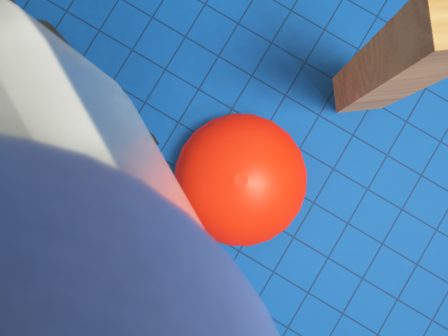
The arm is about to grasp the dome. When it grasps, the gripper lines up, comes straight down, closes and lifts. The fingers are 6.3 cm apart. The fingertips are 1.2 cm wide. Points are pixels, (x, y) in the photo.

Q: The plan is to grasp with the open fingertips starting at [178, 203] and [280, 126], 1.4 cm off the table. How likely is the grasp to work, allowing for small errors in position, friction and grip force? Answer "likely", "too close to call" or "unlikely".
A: too close to call
